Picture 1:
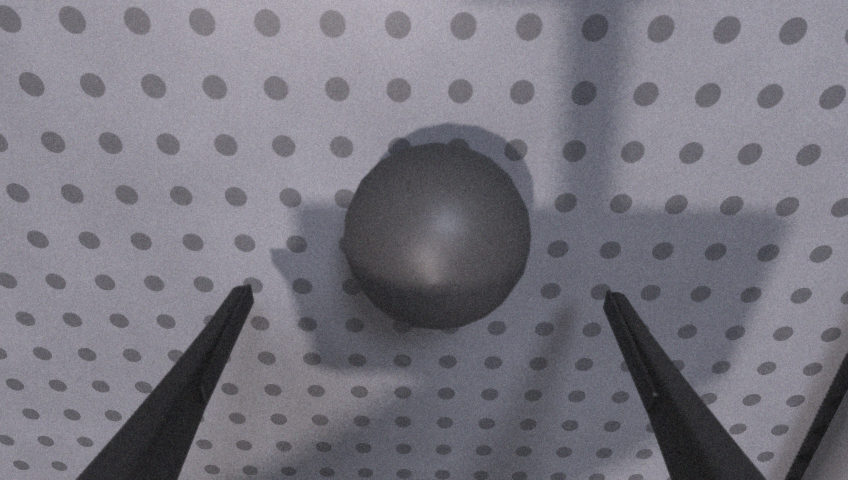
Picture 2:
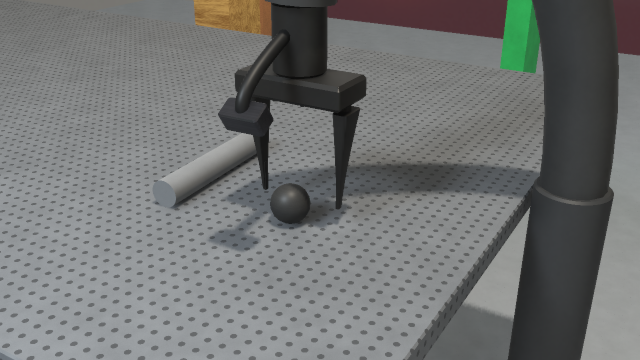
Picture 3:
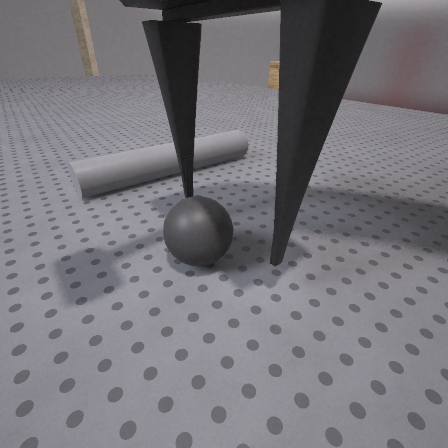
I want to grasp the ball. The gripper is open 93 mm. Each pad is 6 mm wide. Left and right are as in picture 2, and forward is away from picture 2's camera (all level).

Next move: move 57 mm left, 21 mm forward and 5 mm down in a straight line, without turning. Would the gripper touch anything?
Yes.
